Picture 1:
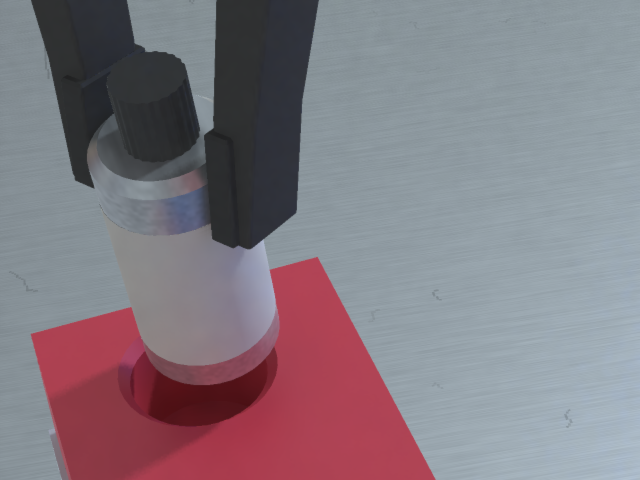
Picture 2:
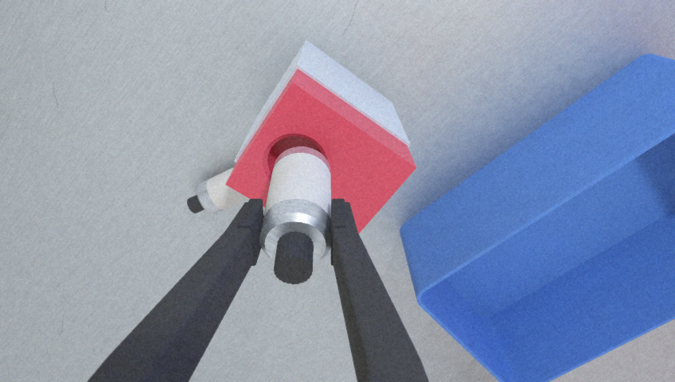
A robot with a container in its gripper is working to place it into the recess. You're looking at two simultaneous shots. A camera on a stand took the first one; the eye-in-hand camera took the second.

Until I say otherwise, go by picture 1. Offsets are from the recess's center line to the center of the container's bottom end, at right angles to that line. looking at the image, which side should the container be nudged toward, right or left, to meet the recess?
left

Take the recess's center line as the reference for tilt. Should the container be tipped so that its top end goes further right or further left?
right

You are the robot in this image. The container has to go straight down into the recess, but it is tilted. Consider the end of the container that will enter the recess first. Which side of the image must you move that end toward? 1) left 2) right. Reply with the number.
1

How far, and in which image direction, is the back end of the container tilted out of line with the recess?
4.1° to the left

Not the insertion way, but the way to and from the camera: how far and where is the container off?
1.7 mm too close to the camera

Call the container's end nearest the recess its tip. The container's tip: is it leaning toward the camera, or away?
away

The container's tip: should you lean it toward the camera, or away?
toward

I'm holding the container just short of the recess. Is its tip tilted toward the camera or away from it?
Away from the camera.
